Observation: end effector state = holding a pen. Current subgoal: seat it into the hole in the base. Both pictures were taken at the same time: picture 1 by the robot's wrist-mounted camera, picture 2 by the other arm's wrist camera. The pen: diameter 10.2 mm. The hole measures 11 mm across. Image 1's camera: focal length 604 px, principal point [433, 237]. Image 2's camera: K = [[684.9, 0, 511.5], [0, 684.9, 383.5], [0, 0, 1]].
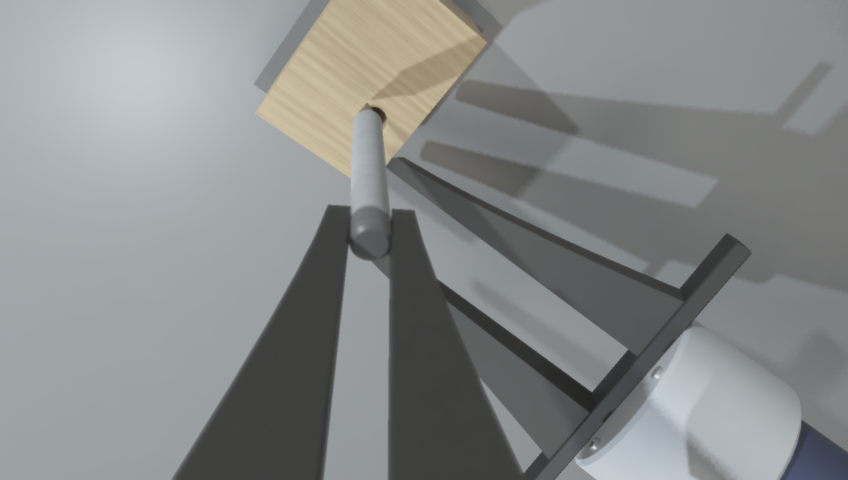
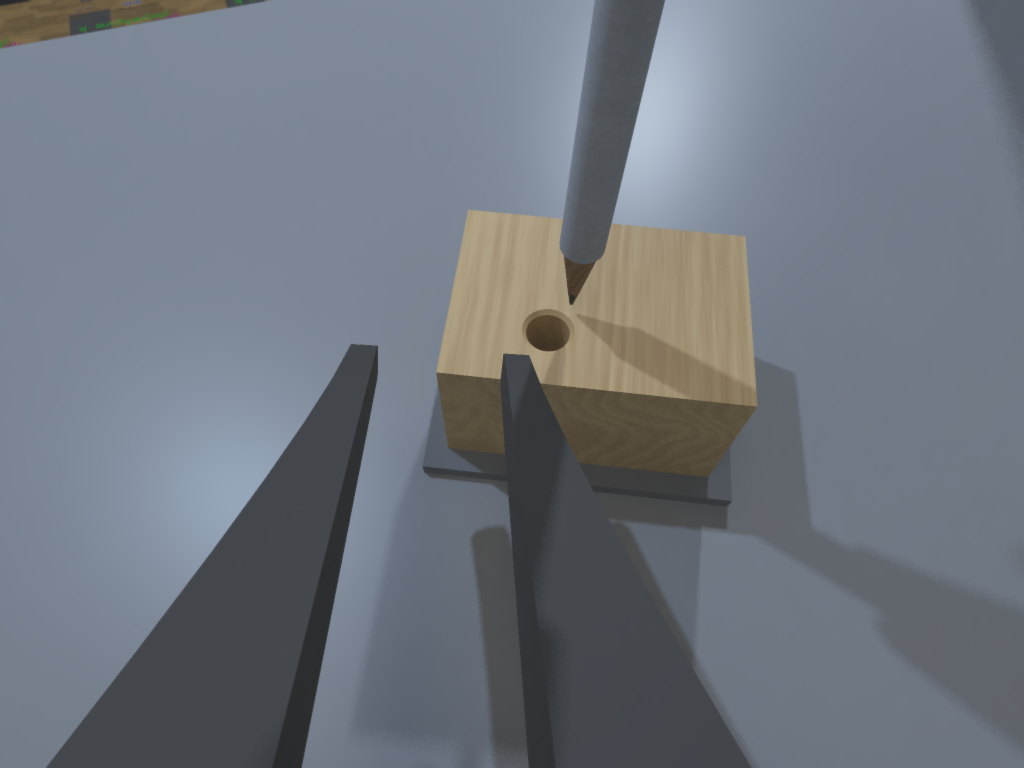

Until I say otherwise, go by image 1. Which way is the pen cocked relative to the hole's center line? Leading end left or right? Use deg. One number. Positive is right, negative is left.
-2

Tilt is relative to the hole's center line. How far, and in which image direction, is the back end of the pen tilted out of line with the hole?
2° to the right

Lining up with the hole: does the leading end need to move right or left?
Right

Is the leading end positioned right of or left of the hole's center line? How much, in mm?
Left, 3 mm

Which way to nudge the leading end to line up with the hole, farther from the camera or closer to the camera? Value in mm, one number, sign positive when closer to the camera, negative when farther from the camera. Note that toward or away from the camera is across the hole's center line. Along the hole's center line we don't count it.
-8
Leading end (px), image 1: [367, 104]
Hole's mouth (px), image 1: [373, 120]
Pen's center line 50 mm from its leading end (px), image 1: [368, 154]
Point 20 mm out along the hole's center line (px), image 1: [371, 139]
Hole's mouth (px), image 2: [548, 330]
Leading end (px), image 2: [571, 303]
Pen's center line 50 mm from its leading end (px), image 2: [600, 149]
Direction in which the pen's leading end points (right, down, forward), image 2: [-0.03, 0.46, 0.89]
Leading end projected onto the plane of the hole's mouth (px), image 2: [570, 311]
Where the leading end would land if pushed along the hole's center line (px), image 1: [367, 101]

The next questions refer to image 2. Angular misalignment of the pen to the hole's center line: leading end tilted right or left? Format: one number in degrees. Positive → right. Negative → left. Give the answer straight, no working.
-1

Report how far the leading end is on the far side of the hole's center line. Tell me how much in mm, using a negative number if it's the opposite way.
+7

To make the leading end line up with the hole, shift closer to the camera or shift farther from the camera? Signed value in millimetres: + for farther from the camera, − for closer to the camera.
-7
